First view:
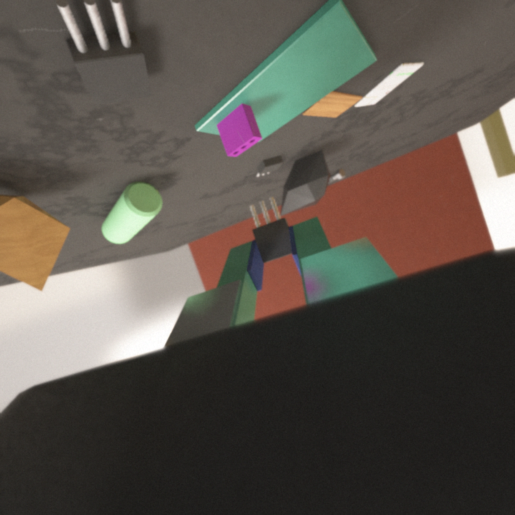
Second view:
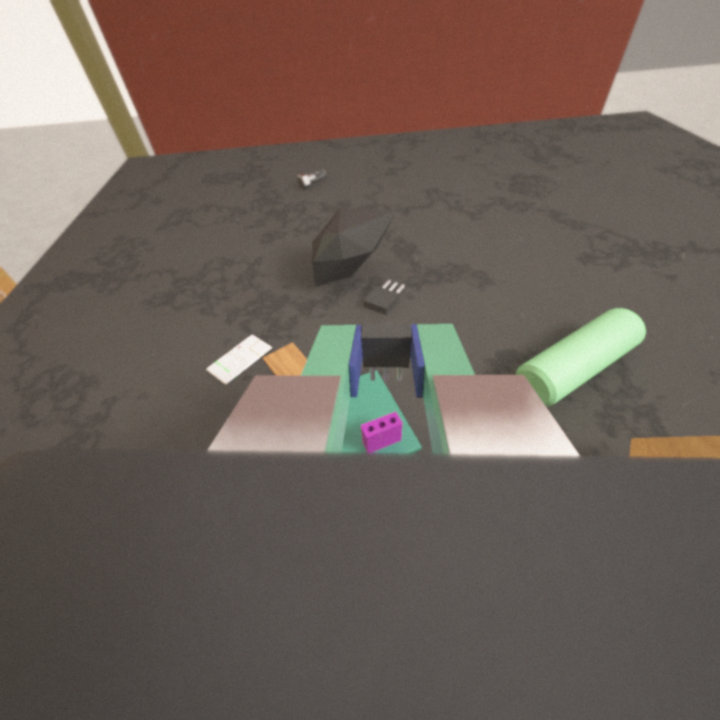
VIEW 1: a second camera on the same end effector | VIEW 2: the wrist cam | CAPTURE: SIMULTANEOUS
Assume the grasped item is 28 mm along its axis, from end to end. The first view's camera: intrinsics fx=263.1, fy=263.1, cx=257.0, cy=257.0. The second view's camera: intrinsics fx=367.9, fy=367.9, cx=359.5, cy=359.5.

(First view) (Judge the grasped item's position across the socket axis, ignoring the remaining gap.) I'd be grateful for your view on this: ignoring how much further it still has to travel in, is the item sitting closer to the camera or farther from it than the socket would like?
farther
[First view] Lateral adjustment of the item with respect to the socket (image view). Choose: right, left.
Right
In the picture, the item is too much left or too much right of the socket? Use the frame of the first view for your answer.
Too much left
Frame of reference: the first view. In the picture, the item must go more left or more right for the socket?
More right
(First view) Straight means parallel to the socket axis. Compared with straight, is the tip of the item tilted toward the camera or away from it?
The tip is tilted 4° away from the camera.
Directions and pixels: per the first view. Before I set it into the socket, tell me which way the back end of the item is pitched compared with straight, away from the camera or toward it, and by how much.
Toward the camera by 4°
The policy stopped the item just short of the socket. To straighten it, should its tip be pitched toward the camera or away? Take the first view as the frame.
Its tip should be pitched toward the camera.
